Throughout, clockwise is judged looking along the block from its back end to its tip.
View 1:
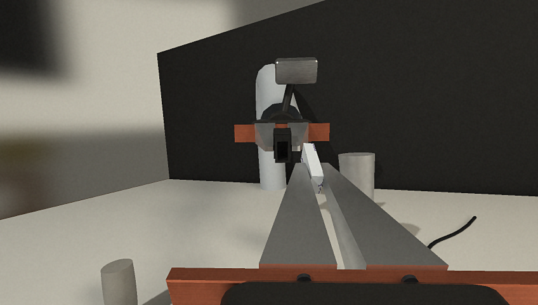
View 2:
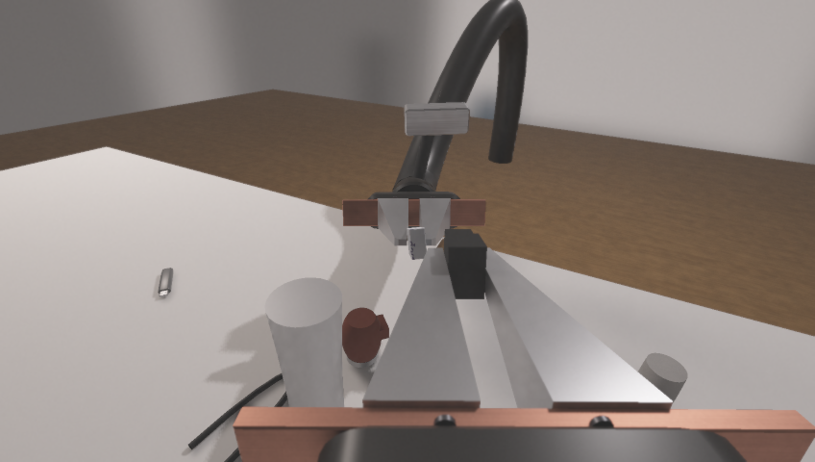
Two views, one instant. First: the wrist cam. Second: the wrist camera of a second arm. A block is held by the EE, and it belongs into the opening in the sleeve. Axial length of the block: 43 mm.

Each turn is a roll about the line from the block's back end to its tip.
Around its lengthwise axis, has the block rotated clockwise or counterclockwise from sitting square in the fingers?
Clockwise
